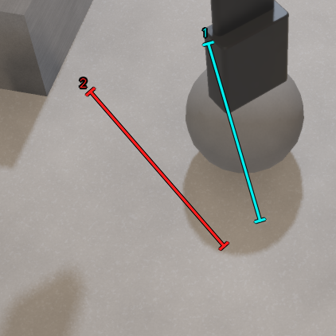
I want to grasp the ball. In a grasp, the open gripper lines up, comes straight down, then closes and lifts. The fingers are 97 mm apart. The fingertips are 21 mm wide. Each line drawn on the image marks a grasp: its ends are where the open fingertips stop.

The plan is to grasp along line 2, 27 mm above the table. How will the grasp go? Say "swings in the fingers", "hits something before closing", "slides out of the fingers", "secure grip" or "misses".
misses
